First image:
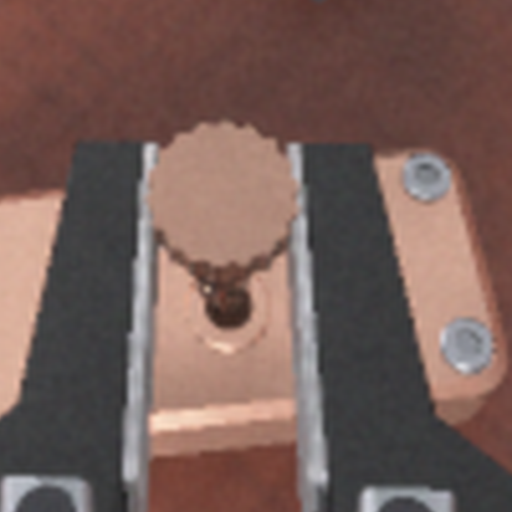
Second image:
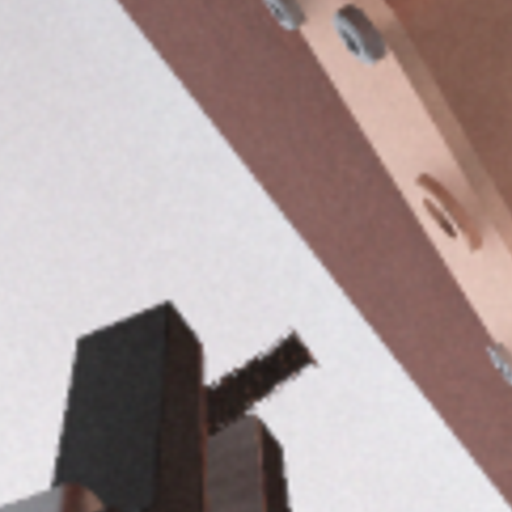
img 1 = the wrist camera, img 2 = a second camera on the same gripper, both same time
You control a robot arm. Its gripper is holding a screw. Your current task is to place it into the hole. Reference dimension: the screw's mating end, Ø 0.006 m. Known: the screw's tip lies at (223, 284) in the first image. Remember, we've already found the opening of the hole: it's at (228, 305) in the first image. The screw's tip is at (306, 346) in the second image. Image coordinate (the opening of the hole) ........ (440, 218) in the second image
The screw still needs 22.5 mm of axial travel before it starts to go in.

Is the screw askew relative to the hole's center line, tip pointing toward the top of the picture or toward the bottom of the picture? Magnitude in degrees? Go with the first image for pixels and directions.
1° down

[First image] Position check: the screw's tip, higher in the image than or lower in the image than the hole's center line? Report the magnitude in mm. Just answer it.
4.1 mm lower

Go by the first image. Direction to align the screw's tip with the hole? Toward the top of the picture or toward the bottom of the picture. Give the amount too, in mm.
4.1 mm up
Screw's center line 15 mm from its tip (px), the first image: (222, 237)
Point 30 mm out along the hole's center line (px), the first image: (224, 227)
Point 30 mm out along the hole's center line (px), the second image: (242, 361)
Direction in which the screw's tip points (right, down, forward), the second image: [0.82, -0.57, -0.06]
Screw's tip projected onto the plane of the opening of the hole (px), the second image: (460, 235)
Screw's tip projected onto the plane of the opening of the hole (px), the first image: (226, 337)

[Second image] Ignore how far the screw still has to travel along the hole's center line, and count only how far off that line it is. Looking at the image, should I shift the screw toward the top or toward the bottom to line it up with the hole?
Shift it toward the top of the image.
